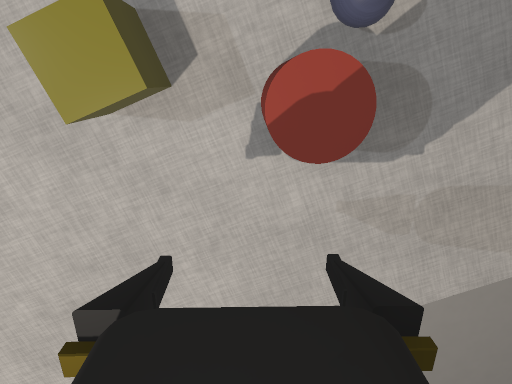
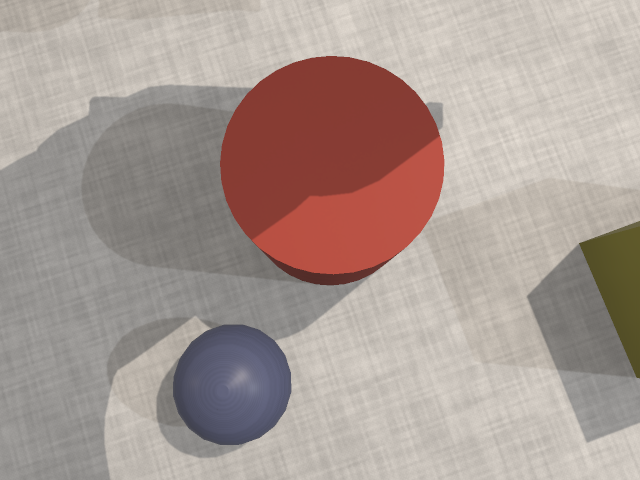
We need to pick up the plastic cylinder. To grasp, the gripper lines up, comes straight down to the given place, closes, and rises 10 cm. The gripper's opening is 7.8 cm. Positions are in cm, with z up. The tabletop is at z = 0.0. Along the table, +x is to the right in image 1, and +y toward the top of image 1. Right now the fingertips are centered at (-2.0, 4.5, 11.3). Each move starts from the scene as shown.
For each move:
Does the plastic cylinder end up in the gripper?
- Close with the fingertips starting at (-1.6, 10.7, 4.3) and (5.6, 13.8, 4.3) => Yes.
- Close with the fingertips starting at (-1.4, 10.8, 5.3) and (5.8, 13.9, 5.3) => Yes.
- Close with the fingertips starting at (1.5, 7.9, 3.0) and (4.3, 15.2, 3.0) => Yes.
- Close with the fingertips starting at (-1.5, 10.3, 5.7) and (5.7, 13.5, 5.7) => Yes.
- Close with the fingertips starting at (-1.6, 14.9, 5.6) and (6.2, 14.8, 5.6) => No.
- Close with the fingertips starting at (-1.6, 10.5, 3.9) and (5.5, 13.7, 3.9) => Yes.
